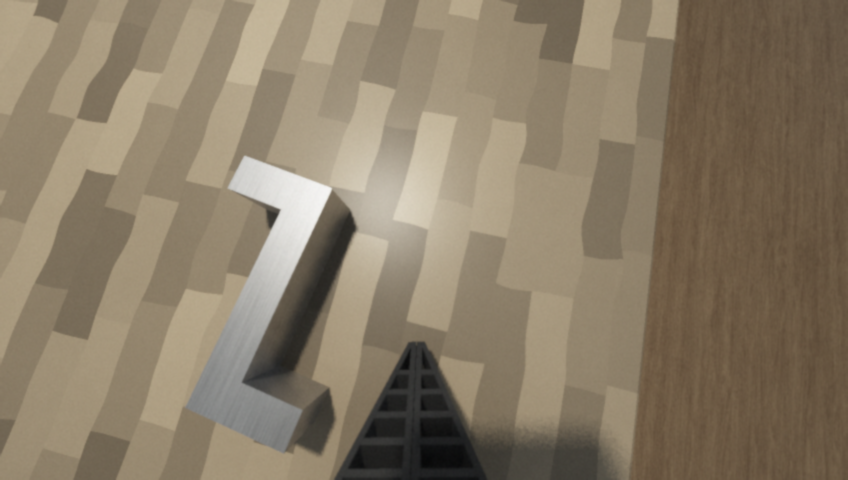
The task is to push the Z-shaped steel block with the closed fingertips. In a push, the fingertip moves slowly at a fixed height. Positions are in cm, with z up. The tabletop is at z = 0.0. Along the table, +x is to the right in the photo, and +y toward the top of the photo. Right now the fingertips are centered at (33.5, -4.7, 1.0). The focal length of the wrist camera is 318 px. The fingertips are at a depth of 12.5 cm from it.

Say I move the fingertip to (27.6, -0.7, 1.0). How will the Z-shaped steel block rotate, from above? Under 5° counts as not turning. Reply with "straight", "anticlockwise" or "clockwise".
anticlockwise

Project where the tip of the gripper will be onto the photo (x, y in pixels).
(276, 250)

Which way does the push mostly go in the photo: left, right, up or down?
left

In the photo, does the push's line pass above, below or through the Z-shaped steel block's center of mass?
Above it
